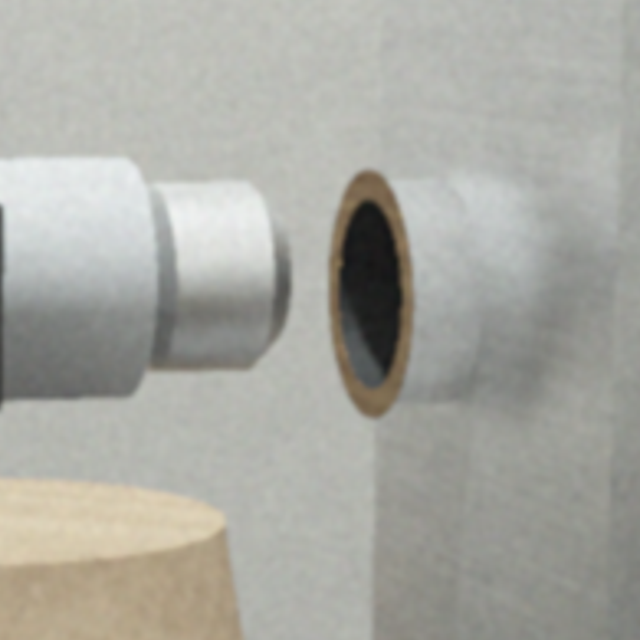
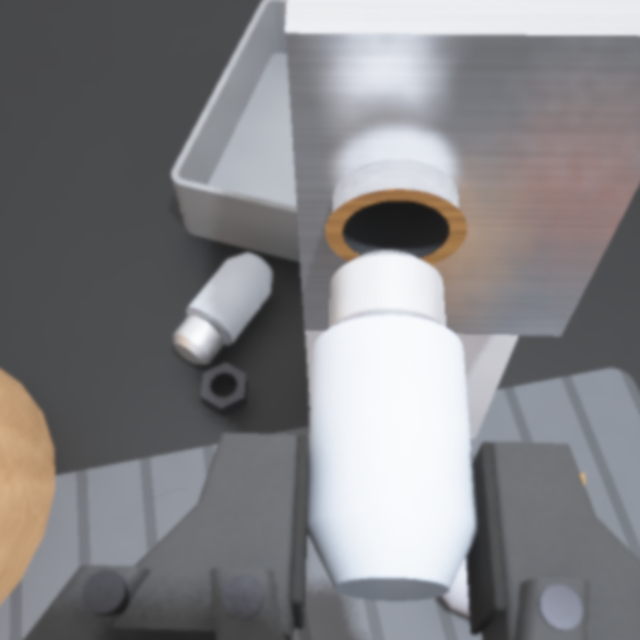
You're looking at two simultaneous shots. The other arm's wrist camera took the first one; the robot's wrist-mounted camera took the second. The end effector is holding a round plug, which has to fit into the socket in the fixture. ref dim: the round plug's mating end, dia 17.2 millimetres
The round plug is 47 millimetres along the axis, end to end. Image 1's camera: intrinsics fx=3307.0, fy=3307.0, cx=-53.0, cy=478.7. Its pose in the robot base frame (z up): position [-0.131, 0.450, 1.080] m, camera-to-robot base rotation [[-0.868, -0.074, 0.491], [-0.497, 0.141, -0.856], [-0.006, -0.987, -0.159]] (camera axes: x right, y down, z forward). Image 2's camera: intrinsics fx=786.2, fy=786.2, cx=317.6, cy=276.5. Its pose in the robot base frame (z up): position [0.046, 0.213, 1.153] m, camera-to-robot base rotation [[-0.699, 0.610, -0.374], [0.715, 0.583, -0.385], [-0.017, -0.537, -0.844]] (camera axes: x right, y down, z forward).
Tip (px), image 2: (385, 272)
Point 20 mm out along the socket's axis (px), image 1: (159, 300)
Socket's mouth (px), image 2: (395, 232)
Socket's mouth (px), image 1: (369, 294)
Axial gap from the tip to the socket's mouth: 8.9 mm
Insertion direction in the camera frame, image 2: [0.03, -0.84, 0.54]
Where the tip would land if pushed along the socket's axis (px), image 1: (363, 273)
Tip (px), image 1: (271, 276)
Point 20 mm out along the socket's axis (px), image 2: (398, 342)
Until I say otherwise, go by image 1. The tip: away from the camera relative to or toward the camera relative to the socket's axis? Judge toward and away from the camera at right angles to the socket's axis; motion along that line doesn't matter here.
Away
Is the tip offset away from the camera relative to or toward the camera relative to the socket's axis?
Away
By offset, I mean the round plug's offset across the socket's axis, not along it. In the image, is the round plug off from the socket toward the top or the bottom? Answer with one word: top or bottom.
top
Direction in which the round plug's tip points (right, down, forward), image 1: [0.98, -0.03, 0.22]
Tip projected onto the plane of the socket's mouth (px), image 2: (385, 226)
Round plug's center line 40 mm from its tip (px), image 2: (390, 535)
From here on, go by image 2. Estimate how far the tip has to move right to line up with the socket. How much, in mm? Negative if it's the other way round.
1.7
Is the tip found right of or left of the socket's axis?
Left
